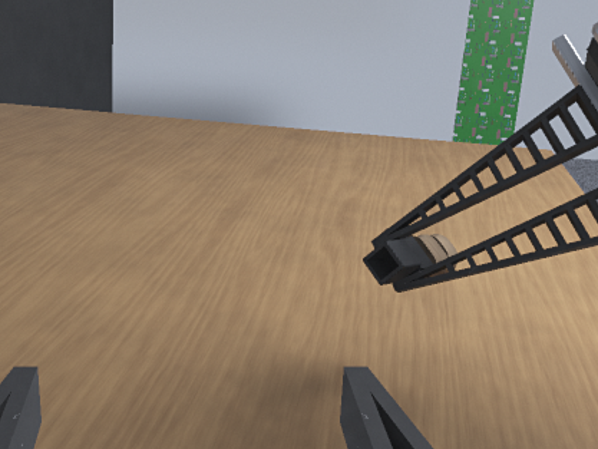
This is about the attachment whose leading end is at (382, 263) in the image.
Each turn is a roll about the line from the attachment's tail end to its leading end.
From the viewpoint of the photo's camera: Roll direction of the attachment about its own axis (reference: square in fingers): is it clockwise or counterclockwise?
Counterclockwise

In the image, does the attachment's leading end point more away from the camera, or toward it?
Toward
